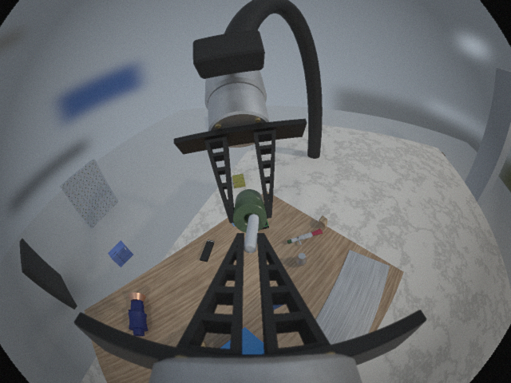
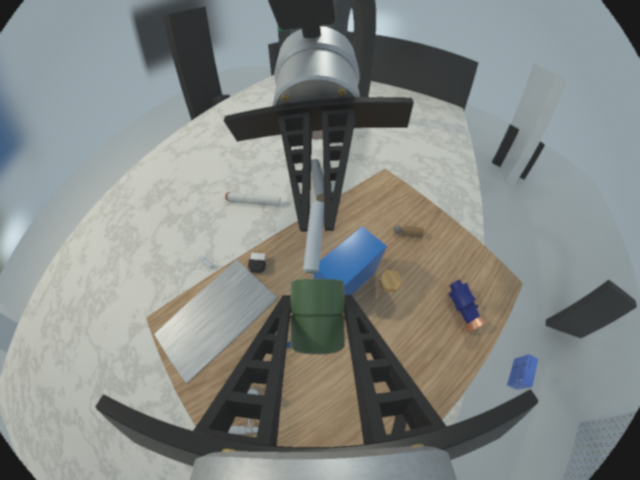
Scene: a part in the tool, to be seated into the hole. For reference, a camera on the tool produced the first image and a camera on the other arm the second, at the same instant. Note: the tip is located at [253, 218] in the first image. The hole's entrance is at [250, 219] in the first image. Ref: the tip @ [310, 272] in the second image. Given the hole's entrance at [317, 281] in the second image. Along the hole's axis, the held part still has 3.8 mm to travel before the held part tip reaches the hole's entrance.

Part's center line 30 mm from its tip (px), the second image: [317, 211]
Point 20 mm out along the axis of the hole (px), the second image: [317, 240]
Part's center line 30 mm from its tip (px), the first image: [250, 244]
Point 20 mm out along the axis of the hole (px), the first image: [250, 235]

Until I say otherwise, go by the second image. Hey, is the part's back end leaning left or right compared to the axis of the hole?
Right

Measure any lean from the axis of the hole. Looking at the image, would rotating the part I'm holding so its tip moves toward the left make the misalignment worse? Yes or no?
Yes
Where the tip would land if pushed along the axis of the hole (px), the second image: [310, 281]

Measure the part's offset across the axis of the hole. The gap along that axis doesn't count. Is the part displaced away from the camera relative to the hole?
No

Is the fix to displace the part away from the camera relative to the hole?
Yes
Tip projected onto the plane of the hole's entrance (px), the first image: [253, 215]

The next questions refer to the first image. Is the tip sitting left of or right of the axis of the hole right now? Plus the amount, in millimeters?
Right, 3 mm

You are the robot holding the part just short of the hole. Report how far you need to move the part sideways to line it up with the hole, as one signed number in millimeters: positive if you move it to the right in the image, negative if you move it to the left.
-3 mm
